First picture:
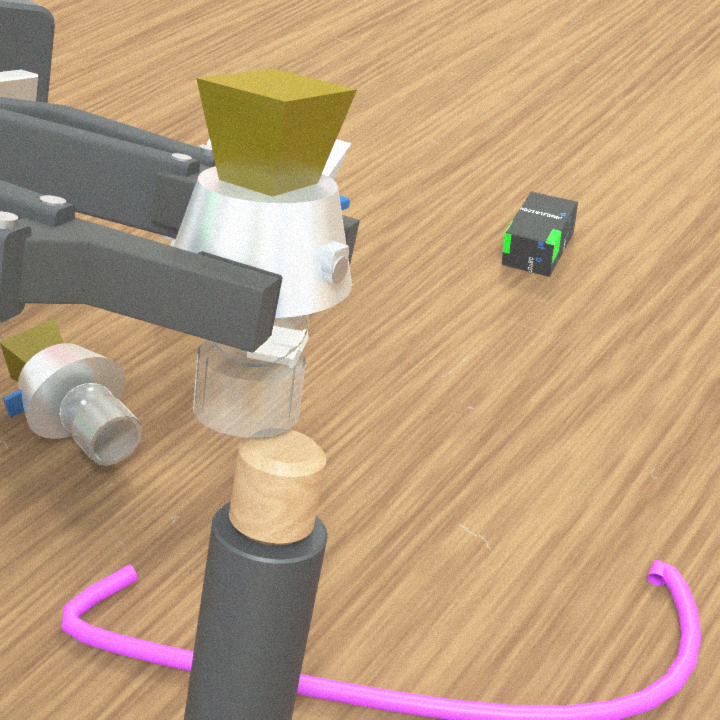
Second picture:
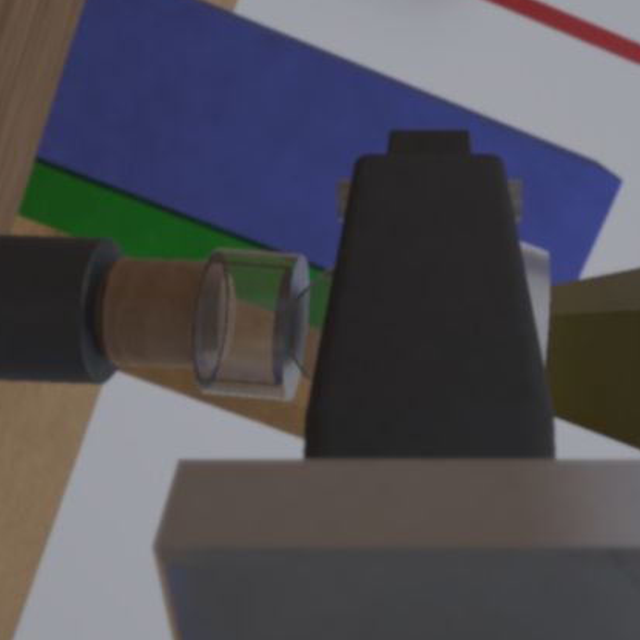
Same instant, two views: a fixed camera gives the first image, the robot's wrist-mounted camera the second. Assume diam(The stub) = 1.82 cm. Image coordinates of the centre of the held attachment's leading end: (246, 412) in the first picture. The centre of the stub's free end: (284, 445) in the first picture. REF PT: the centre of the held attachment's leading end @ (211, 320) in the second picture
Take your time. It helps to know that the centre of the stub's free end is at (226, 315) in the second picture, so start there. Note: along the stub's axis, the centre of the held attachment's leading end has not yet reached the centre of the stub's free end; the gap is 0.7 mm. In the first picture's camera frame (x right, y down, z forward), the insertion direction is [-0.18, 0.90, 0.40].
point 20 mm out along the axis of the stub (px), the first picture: (299, 357)
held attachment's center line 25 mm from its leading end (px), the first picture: (257, 304)
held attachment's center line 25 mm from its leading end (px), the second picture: (372, 333)
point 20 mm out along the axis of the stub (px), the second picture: (344, 319)
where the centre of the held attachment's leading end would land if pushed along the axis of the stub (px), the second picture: (207, 319)
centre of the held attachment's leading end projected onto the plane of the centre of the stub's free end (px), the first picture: (245, 415)
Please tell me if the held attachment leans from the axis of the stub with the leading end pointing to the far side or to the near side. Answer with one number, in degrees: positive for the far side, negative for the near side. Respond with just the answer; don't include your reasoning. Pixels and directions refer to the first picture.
+1.1
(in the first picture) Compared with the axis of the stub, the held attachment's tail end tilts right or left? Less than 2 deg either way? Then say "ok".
left
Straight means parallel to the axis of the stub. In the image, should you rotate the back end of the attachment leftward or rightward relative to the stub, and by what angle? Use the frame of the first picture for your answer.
Rightward, 2.5°
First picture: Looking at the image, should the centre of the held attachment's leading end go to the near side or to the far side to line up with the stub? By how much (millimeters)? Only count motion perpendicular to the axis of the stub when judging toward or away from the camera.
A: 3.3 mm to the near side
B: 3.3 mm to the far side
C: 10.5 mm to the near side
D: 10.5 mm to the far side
C
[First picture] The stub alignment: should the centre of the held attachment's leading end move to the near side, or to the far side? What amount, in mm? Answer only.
near side, 10.5 mm
